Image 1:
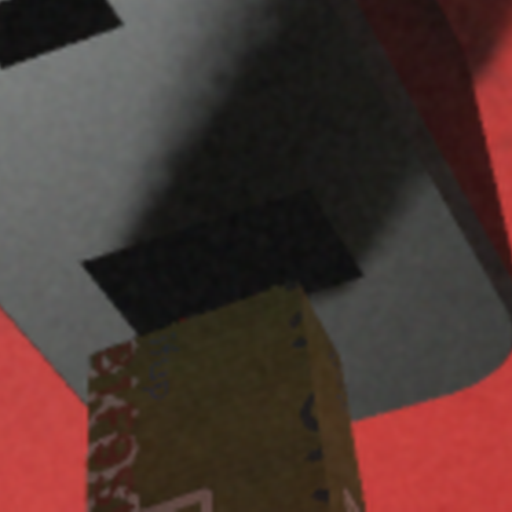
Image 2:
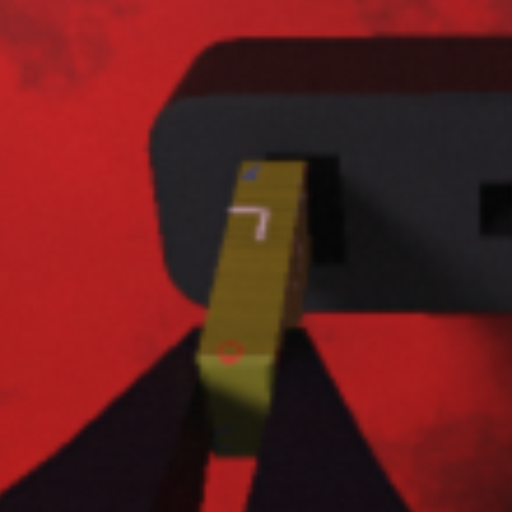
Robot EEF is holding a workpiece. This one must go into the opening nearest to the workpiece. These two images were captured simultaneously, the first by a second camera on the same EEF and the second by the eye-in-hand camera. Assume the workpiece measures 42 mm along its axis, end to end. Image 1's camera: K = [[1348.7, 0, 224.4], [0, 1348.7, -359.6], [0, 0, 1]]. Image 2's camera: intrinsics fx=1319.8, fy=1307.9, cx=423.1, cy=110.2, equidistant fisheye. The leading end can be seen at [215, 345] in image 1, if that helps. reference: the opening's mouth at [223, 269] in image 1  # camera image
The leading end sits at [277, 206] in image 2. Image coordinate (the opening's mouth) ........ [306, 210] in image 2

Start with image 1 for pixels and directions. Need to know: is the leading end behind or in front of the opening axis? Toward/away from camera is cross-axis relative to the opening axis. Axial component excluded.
Behind
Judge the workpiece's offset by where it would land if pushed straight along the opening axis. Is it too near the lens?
No
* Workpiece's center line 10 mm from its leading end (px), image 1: [225, 489]
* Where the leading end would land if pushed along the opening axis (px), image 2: [280, 196]
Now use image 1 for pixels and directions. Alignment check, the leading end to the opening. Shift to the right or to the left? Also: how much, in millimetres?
Right, 0.6 mm
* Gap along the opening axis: 2.9 mm
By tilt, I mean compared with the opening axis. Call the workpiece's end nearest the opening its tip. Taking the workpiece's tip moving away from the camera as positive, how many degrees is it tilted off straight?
6°
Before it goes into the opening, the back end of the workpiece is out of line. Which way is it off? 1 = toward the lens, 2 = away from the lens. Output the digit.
1
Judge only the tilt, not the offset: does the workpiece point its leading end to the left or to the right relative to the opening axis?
Left
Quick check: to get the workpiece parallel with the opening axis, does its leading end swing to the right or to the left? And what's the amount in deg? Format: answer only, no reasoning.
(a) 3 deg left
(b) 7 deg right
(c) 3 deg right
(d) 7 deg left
c
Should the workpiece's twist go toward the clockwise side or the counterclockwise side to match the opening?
counterclockwise
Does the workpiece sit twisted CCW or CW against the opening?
It sits twisted 2° CW.
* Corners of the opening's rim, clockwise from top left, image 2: [265, 154], [339, 154], [347, 265], [276, 264]
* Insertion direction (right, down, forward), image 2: [0.07, -0.39, 0.92]
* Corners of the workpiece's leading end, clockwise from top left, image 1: [105, 348], [289, 282], [323, 343], [144, 406]
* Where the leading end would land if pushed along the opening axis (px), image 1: [214, 306]
